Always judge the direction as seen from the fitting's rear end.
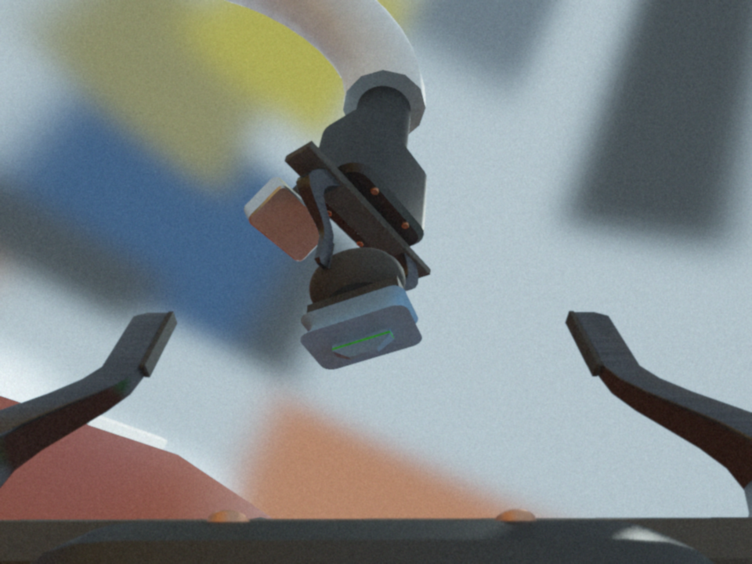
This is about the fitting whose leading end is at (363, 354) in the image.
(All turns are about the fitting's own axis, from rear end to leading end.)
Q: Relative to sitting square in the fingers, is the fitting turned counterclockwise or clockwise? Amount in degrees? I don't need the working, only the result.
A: Counterclockwise, 15 degrees
